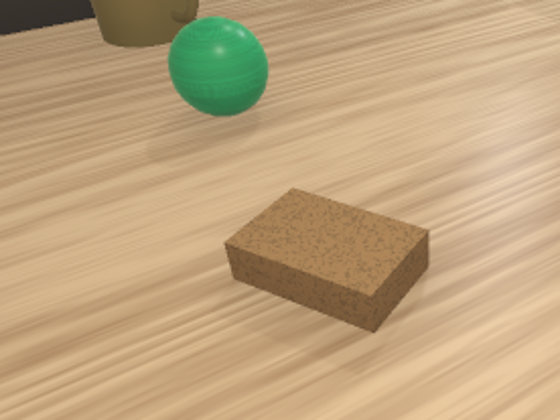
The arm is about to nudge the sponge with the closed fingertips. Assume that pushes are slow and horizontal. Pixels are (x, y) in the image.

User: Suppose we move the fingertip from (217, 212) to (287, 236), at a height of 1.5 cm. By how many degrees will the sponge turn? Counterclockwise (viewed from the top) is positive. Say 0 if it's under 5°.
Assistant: 0

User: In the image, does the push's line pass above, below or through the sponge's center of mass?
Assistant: Through it

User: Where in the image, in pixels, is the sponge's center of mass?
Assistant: (330, 254)

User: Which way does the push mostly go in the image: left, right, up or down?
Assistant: right
